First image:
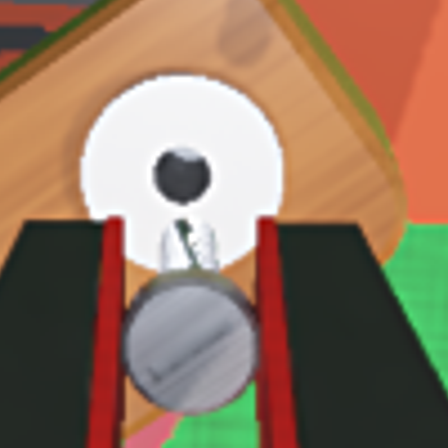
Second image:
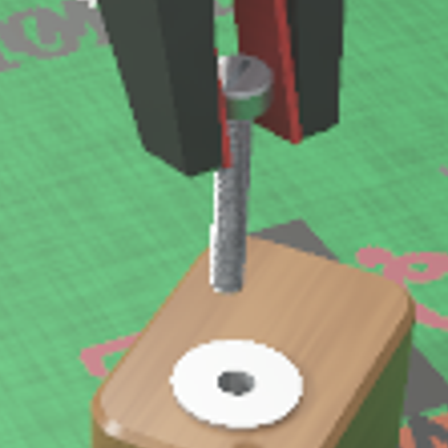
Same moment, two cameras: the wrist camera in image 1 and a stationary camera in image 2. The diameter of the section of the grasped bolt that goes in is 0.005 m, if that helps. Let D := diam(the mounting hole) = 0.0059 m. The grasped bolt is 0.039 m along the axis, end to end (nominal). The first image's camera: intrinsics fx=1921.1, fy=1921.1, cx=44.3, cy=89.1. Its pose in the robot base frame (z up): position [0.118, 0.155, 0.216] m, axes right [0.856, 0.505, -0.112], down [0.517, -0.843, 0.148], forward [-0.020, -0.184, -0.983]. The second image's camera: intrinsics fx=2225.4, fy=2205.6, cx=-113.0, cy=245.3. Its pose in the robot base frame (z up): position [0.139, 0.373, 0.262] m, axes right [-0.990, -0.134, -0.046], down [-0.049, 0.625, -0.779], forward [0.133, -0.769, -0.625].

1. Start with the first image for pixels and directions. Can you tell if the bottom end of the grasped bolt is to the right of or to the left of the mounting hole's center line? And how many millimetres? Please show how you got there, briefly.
Tip at (188,242), mounting hole at (182,175)
Gap along the axis ≈ 18.3 mm
Pushed straight in, it lands at (195,199)
Its miss has a component of 14.0 px to the right
Scale that way ≈ 10.39 px/mm
Offset = 14.0 / 10.39 = 1.3 mm
Answer: Right, 1.3 mm

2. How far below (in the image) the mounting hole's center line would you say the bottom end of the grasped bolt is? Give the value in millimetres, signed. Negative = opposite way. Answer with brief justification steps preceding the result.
Tip at (188,242), mounting hole at (182,175)
Gap along the axis ≈ 18.3 mm
Pushed straight in, it lands at (195,199)
Its miss has a component of 23.6 px toward the bottom of the picture
Scale that way ≈ 10.17 px/mm
Offset = 23.6 / 10.17 = 2.3 mm
Answer: +2.3

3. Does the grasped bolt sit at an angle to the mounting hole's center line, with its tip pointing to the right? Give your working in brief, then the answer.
Tip at (188,242)
30 mm back along its center line: (190,318)
If it were straight, that would be at (172,336)
The difference has a component of 17.3 px to the right
At about 13.96 px/mm, that's 17.3 / 13.96 = 1.2 mm
Its rear end leans asin(1.2 / 30) = 2° that way, so its tip points to the left
Answer: No

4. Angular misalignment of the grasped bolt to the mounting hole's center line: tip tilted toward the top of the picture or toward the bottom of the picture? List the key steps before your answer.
Tip at (188,242)
30 mm back along its center line: (190,318)
If it were straight, that would be at (172,336)
The difference has a component of 18.5 px toward the top of the picture
At about 13.52 px/mm, that's 18.5 / 13.52 = 1.4 mm
Its rear end leans asin(1.4 / 30) = 3° that way, so its tip points toward the bottom of the picture
Answer: Down
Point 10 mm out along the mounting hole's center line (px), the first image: (177,196)
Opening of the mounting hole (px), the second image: (236,382)
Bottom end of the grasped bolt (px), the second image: (227,284)
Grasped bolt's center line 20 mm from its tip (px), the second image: (232,181)
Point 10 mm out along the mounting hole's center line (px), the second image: (240,332)
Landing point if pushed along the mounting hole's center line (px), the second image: (221,375)
